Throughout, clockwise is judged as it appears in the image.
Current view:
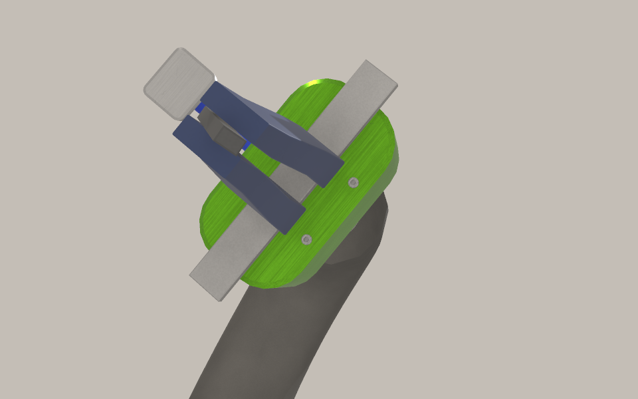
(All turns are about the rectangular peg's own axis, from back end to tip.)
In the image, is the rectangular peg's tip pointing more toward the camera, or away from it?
toward
